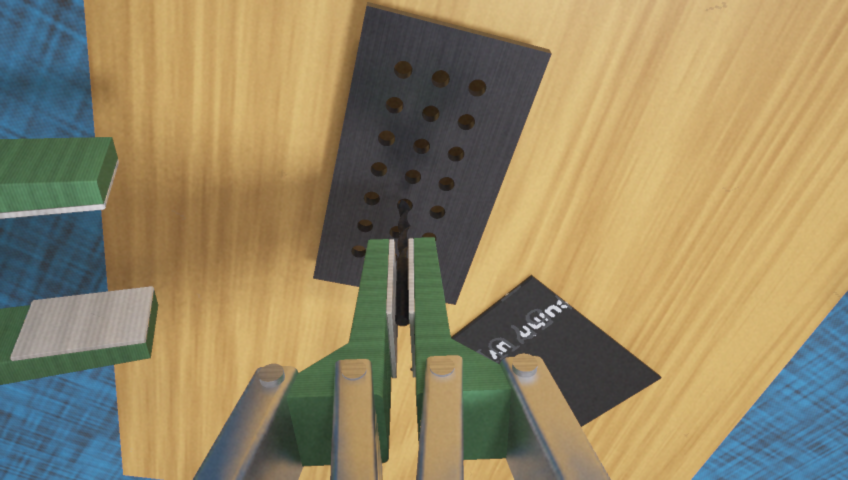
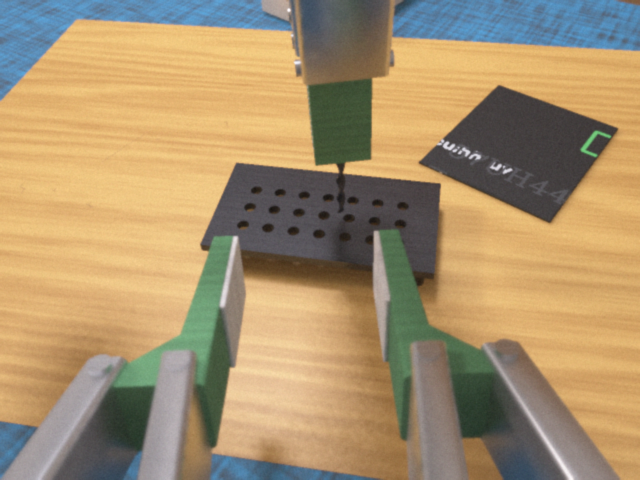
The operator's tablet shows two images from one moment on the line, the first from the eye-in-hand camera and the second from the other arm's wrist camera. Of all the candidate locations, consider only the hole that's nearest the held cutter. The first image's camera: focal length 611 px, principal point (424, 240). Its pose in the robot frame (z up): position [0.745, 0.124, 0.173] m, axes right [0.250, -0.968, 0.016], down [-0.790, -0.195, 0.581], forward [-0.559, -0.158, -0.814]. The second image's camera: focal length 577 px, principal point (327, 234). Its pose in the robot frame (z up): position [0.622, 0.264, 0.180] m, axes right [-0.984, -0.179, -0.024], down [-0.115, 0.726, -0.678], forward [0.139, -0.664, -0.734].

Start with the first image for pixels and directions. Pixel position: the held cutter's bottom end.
(404, 204)
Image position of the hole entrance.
(404, 205)
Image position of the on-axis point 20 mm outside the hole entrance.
(404, 243)
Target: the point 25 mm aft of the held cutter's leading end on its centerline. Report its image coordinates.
(403, 254)
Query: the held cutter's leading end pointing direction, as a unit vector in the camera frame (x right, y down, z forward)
[-0.02, -0.58, 0.81]
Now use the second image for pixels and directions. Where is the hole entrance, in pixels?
(349, 218)
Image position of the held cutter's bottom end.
(340, 210)
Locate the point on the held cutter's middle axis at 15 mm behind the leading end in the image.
(340, 182)
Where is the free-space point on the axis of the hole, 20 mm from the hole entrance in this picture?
(349, 181)
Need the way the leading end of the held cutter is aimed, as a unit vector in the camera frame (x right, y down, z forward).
[0.02, 0.68, 0.73]
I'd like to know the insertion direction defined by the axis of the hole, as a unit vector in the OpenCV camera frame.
[0.02, 0.68, 0.73]
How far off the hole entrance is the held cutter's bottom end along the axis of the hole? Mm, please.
5 mm
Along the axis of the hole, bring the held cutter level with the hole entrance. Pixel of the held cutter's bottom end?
(341, 218)
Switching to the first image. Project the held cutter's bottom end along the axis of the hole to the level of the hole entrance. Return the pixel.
(404, 196)
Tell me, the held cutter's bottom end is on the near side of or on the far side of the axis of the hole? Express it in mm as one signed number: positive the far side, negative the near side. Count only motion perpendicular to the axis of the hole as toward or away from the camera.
-3
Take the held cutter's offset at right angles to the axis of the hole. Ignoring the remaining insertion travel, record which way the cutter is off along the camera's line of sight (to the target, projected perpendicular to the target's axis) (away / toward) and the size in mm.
Toward, 3 mm
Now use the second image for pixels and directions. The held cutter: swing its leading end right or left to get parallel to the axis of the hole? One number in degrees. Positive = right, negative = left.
0
